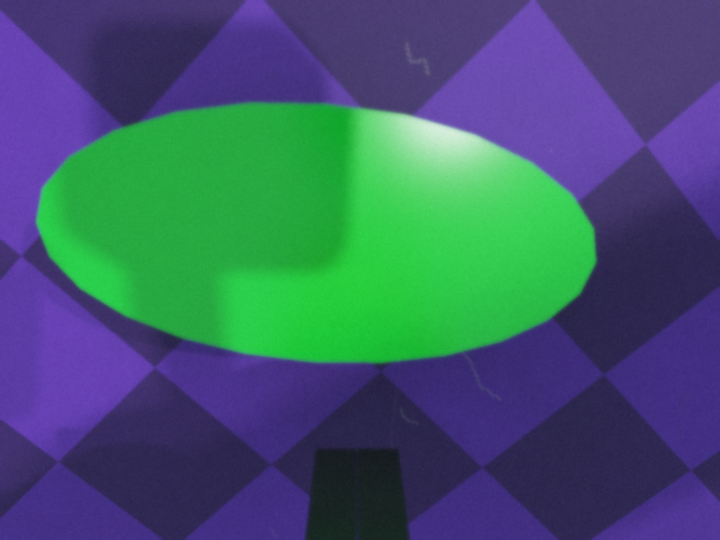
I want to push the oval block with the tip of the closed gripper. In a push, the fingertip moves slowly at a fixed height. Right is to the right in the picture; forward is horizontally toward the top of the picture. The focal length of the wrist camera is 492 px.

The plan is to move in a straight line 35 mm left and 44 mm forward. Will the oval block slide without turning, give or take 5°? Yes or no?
No

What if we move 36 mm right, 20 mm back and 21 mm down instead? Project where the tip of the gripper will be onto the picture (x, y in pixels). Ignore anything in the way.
(487, 483)
